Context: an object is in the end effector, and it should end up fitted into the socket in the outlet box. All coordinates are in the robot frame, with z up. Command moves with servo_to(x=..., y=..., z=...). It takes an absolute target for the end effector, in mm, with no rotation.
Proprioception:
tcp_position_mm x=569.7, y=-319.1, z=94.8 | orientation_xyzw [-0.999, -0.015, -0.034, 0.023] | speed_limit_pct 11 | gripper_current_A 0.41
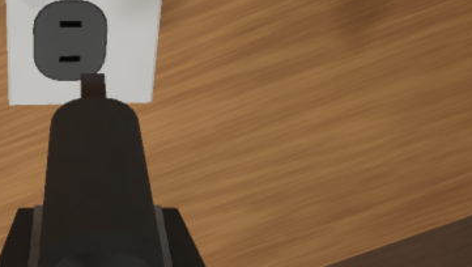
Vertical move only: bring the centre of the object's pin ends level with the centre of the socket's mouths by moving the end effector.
servo_to(x=569.7, y=-319.1, z=68.3)
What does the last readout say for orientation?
[-0.999, -0.015, -0.034, 0.023]
